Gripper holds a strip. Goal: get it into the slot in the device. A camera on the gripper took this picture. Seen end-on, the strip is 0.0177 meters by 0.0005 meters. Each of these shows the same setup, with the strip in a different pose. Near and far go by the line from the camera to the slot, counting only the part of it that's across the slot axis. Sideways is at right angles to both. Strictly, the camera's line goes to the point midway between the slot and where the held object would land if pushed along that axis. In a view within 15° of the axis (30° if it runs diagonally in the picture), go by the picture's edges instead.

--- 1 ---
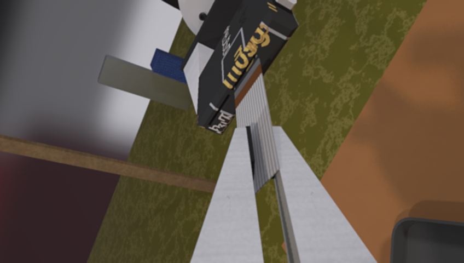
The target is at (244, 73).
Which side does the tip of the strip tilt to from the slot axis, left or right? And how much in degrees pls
0.7 degrees right

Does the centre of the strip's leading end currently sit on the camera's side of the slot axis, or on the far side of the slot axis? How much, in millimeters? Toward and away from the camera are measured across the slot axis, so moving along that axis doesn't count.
2.8 mm to the camera's side

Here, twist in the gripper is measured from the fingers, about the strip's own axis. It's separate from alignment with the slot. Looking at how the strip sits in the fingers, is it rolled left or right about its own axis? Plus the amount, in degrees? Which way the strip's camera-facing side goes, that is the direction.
29.6 degrees right

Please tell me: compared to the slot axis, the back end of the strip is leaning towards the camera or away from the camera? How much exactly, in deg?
2.1 degrees away

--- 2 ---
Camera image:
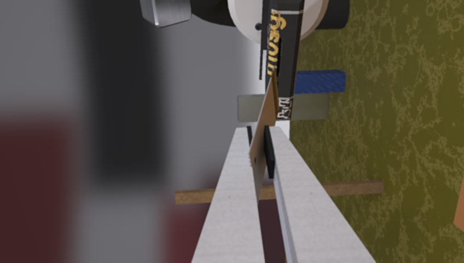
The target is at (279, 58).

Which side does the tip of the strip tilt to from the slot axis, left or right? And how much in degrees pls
7.9 degrees right

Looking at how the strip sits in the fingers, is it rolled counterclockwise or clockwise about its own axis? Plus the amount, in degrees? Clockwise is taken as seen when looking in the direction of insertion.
8.7 degrees counterclockwise

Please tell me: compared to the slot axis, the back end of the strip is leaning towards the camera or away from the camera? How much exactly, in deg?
3.6 degrees towards

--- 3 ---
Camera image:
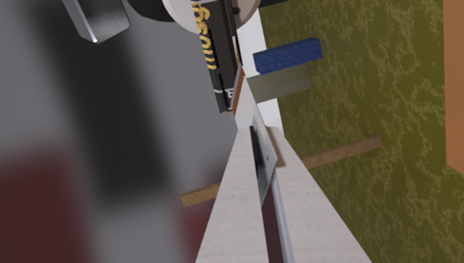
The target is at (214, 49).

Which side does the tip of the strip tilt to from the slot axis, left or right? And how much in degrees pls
4.3 degrees left

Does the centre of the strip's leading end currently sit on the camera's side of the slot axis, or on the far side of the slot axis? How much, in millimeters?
5.5 mm to the far side

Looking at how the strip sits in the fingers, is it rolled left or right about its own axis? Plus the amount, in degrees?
11.3 degrees right

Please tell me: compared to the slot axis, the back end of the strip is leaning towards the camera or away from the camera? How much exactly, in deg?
1.2 degrees towards

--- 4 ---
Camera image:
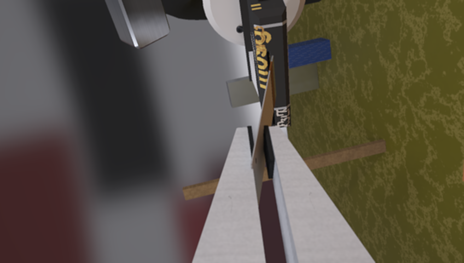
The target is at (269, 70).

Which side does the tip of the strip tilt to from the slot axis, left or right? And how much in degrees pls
13.5 degrees right

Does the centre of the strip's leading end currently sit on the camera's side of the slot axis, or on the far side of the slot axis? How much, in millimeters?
7.6 mm to the camera's side

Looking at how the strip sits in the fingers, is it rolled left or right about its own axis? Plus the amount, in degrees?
8.0 degrees left

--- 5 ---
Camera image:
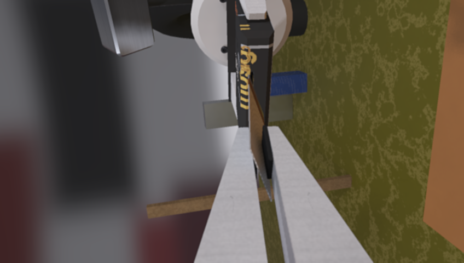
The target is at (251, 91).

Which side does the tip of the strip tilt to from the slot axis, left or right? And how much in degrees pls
2.9 degrees right

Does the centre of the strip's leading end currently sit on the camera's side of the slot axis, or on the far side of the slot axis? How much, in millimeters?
5.5 mm to the camera's side

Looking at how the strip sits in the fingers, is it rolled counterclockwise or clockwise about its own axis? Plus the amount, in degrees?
19.4 degrees counterclockwise

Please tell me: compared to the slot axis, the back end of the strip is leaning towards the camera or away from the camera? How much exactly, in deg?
8.7 degrees towards

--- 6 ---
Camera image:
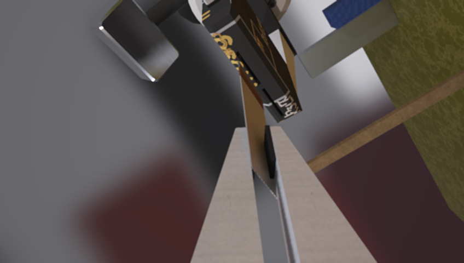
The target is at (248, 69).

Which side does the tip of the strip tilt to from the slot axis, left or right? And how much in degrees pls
0.5 degrees right

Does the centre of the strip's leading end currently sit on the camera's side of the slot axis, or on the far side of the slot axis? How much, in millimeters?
2.1 mm to the camera's side

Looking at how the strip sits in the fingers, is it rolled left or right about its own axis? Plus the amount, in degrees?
29.9 degrees left

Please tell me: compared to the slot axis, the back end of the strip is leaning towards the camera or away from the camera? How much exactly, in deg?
1.3 degrees towards

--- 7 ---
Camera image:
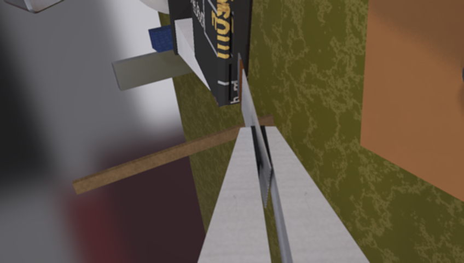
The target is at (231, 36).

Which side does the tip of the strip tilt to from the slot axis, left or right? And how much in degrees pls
9.6 degrees right

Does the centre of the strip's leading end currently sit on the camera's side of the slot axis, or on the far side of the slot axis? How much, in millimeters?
11.1 mm to the far side

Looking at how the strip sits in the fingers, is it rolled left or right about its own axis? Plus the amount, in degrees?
0.6 degrees right

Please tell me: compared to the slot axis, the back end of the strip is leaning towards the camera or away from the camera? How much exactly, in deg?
5.3 degrees towards

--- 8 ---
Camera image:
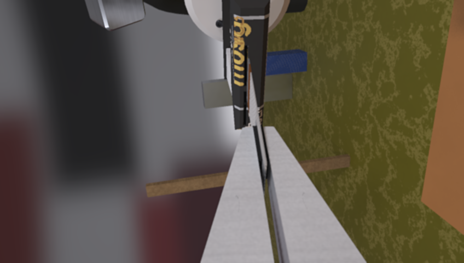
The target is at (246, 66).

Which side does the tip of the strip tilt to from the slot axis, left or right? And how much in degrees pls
0.0 degrees

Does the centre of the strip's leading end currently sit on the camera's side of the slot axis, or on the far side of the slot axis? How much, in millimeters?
0.0 mm

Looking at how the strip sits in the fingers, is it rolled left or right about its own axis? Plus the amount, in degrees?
0.0 degrees

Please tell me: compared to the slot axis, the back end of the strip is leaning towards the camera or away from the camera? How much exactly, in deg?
0.0 degrees
